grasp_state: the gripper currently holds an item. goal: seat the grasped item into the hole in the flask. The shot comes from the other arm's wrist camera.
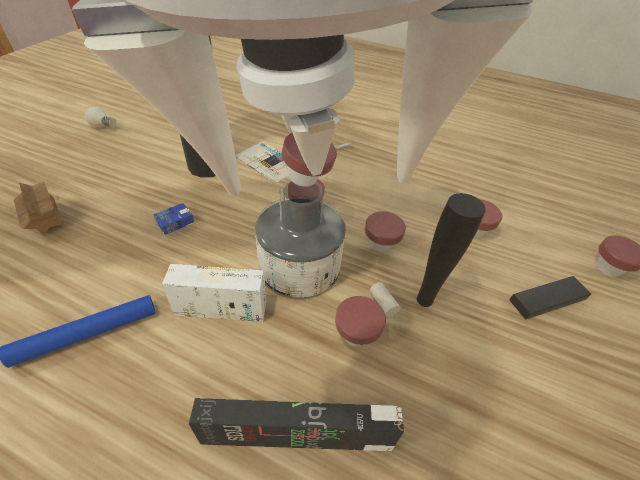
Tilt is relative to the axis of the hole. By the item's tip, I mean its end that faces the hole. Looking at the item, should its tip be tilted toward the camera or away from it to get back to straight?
toward

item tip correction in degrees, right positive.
11

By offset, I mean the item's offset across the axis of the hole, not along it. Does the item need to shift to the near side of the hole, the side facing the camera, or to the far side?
near
